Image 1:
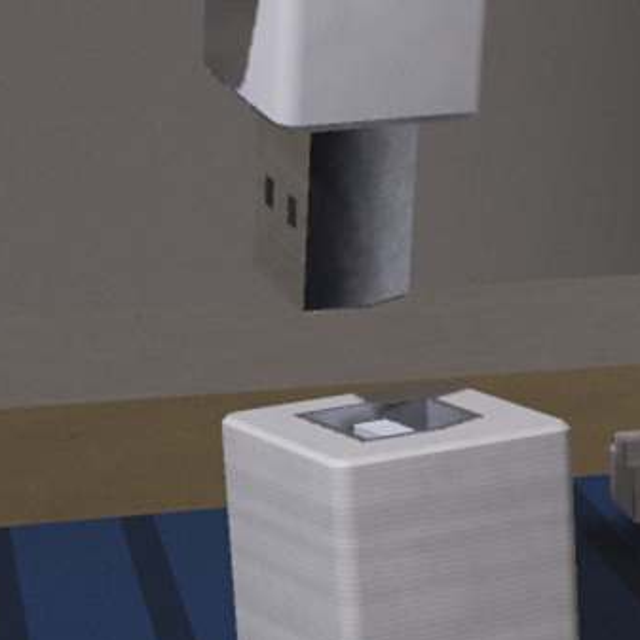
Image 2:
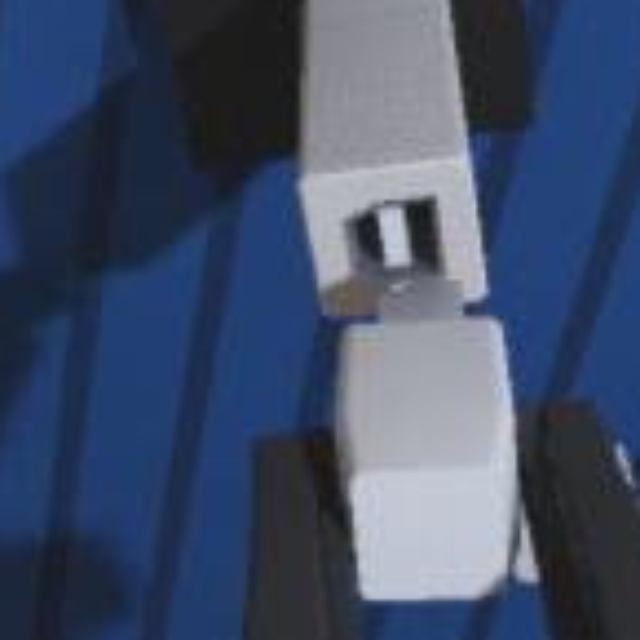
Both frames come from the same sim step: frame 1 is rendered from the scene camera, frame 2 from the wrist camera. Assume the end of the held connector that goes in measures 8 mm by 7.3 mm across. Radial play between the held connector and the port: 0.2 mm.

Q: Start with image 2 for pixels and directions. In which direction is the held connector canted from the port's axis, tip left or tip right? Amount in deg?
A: right, 1°

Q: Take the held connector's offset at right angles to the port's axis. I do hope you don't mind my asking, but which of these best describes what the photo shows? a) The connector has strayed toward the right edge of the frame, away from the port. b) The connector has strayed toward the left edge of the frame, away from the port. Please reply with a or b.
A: a

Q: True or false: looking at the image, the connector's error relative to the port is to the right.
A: True

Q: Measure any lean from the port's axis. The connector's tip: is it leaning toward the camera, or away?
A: away

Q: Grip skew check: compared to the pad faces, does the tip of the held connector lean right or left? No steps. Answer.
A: right

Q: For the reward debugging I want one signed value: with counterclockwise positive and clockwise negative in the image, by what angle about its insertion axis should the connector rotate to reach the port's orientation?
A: 4°

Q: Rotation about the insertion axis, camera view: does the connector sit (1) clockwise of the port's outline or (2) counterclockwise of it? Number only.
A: 1

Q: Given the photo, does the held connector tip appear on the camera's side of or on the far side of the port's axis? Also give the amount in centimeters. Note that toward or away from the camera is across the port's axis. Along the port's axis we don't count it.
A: far side, 0.29 cm
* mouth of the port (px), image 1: (393, 418)
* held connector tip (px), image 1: (333, 286)
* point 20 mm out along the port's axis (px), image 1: (374, 84)
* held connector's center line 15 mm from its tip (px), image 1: (344, 44)
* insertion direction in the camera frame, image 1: [0.04, 0.95, 0.30]
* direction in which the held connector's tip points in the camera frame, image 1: [-0.07, 0.88, 0.47]
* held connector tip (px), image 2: (423, 320)
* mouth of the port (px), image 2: (394, 242)
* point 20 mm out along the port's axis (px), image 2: (402, 389)
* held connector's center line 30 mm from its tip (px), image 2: (429, 517)
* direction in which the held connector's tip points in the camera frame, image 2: [0.06, -0.32, 0.94]
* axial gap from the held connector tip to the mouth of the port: 0.79 cm
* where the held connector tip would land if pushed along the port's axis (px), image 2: (419, 266)
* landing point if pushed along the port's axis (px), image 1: (341, 414)

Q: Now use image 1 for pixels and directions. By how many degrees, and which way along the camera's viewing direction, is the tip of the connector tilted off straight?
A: 11° away from the camera

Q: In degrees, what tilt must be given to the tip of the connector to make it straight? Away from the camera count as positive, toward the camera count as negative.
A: -11°
